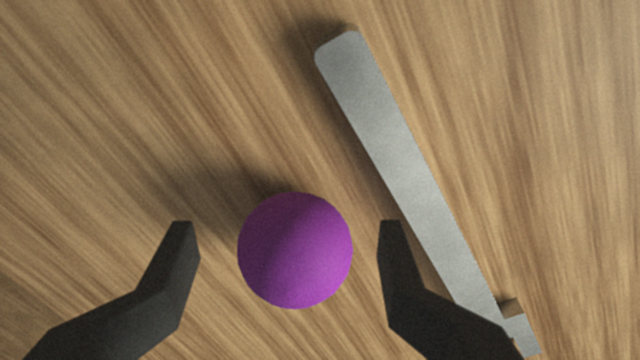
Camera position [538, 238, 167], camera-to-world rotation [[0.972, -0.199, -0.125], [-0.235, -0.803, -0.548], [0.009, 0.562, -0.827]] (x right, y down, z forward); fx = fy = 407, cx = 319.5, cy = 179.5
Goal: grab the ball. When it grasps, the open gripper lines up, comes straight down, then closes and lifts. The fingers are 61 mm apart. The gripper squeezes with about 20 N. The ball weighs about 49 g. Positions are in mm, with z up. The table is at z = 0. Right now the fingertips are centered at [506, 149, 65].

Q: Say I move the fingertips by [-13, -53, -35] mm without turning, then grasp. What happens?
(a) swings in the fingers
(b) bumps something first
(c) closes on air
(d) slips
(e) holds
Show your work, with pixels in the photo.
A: Open fingertips: [232, 275] and [358, 274]
Their height above the table: 30 mm
Way in: clear.
The fingers overlap it by 23 mm from their tips.
Width at the pads: 51 mm
Once gripped, the pads press on it about 15° from head-on.
Weight: about 49 g
Center of mass: [295, 248], 14 mm horizontally from the middle of where it's gripped
The pads can hold that.
Answer: e

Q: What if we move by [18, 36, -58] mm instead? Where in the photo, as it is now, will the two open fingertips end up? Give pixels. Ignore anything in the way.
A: [236, 68] and [388, 68]

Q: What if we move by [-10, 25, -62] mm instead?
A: [186, 104] and [327, 104]

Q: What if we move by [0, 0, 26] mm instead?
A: [175, 302] and [389, 301]
